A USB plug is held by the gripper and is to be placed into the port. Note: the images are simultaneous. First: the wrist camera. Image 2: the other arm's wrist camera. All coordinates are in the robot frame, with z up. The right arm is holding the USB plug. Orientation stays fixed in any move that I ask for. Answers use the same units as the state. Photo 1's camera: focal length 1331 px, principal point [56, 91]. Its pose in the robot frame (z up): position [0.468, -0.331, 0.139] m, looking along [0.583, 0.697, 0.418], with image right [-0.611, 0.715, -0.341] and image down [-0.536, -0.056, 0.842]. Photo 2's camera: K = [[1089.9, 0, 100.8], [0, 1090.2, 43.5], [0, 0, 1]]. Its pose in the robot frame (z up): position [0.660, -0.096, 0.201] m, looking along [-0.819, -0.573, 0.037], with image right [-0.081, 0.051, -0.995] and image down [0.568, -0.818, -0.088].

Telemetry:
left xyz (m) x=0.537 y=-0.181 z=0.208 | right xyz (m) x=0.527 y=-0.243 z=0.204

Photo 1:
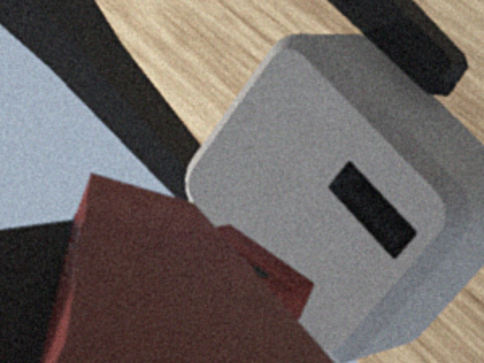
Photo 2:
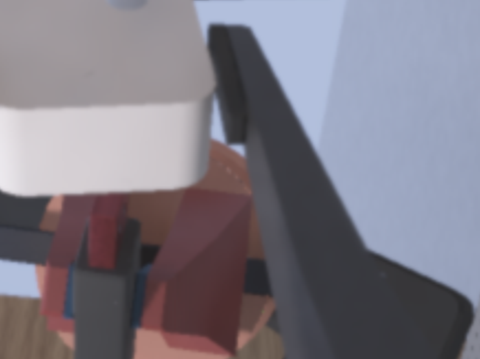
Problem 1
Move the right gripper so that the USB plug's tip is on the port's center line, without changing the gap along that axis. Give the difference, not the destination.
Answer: x=0.004 y=0.000 z=-0.002
